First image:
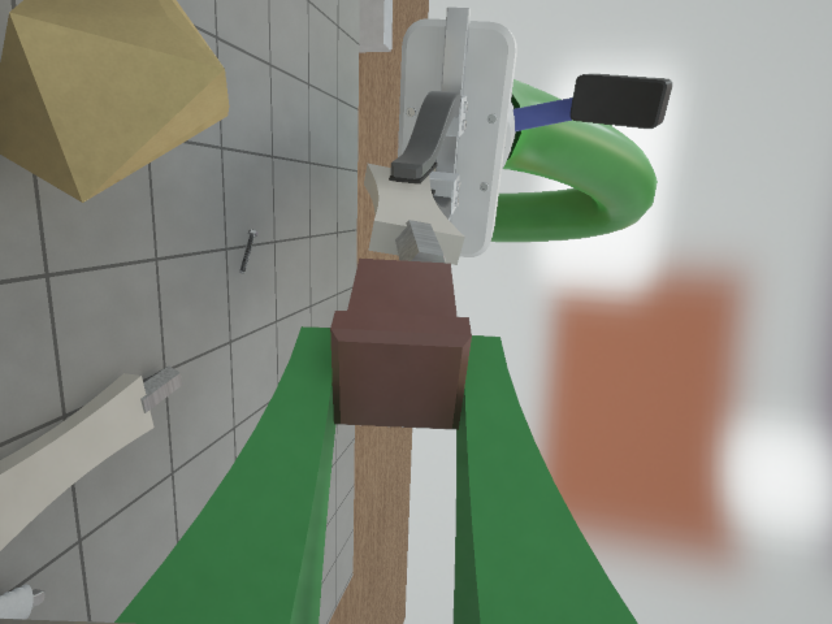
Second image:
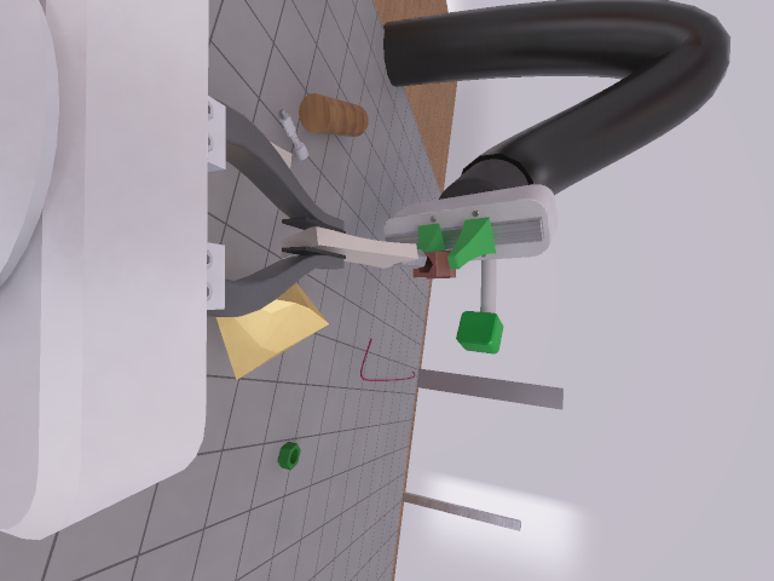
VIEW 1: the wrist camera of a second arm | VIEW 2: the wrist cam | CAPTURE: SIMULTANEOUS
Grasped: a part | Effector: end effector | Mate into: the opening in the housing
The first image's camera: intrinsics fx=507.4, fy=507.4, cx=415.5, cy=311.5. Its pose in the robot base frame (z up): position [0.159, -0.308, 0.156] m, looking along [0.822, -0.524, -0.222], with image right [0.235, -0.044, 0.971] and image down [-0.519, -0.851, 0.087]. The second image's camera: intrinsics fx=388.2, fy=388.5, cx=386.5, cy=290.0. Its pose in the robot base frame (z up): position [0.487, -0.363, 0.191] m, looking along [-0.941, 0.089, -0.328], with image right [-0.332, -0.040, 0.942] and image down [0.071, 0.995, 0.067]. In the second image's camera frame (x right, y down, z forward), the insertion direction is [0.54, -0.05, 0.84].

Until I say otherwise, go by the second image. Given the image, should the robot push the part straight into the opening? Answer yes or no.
No. Tilt the part's back end 4° down in the image and 7° closer to the camera, pivoting on its leading end. Twist it 9° clockwise, as seen from its back end. Shift the part 3 mm down in the image and 5 mm farther from the camera. Then guide it straight in.
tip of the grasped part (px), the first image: (426, 273)
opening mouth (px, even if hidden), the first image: (403, 295)
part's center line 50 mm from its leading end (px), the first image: (406, 210)
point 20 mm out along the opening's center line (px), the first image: (405, 253)
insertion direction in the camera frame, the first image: [0.00, 0.52, -0.85]
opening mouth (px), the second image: (424, 264)
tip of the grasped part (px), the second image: (419, 259)
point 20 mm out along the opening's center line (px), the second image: (409, 264)
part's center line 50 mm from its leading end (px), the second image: (362, 251)
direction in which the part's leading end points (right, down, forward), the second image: [0.63, 0.02, 0.78]
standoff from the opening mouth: 16 mm
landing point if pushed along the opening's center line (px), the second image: (431, 259)
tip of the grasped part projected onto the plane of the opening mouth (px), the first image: (427, 309)

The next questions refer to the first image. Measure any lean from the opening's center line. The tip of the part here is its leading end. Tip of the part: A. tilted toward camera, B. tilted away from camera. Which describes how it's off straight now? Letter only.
A

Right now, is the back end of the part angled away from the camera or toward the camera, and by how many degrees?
Away from the camera, 4 degrees

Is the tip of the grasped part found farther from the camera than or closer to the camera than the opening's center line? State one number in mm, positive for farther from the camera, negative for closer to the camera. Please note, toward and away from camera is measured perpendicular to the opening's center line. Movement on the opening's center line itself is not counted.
+3

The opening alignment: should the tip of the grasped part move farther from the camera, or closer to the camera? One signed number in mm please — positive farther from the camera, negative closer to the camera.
-3
